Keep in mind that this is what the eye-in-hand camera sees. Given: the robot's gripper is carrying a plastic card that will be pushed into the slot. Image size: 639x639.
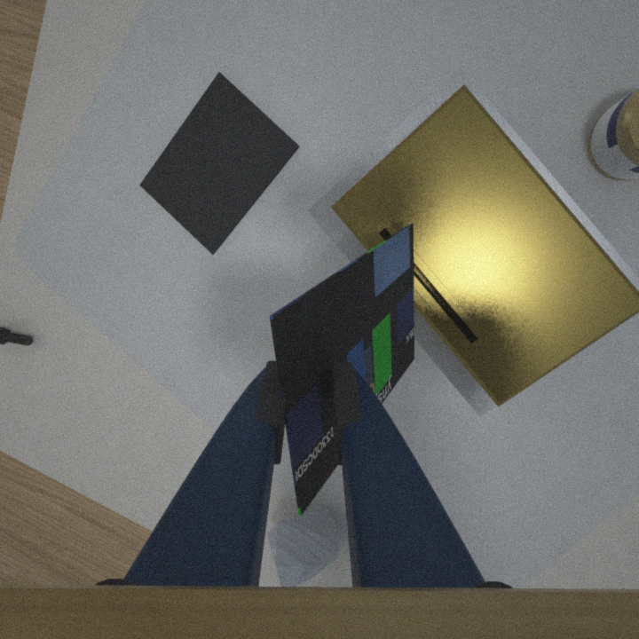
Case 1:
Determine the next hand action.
Swing the plastic card's rear end 18° right and 15° up in the image, pivoting on its tip. Roll it 41° counterclockwise, as seen from its rear end. Shift the plastic card 6 mm right and 3 mm up in the image. Then push it straight in.
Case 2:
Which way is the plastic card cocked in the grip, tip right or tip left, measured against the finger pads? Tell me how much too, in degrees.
30° right
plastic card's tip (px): (413, 295)
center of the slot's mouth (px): (428, 285)
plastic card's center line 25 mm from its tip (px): (388, 321)
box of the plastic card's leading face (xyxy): [411, 227, 414, 355]
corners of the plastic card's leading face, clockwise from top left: (411, 227), (413, 227), (414, 355), (412, 355)
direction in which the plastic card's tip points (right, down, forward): [0.49, -0.39, 0.78]
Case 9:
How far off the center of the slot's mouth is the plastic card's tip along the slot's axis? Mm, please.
Can't tell exactly from nearly end-on: probably 0 to 18 mm. A look from the side would settle it.
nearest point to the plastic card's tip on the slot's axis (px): (429, 288)
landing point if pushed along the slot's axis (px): (413, 292)
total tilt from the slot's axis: 24°
